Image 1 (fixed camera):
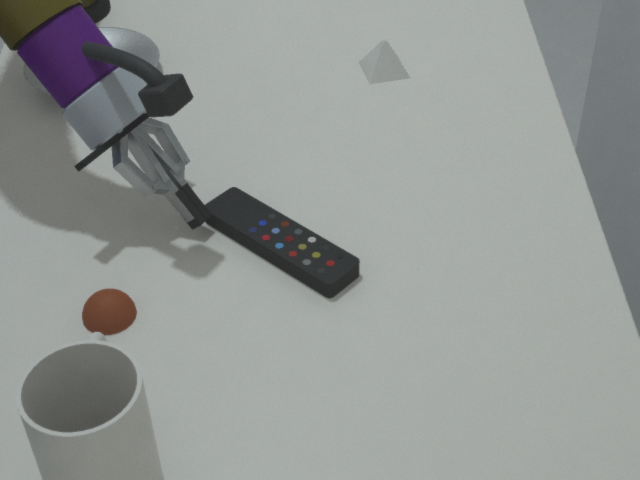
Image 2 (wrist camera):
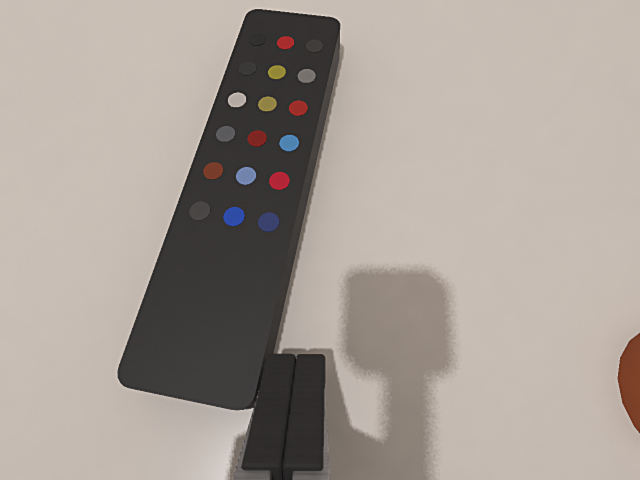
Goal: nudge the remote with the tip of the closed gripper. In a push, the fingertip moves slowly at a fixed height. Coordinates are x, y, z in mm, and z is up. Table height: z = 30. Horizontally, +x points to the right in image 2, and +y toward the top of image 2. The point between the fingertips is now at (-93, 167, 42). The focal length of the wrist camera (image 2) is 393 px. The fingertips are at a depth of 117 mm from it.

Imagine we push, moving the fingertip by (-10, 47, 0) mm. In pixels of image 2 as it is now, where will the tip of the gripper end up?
(272, 230)

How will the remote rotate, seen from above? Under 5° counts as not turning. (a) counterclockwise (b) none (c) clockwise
c
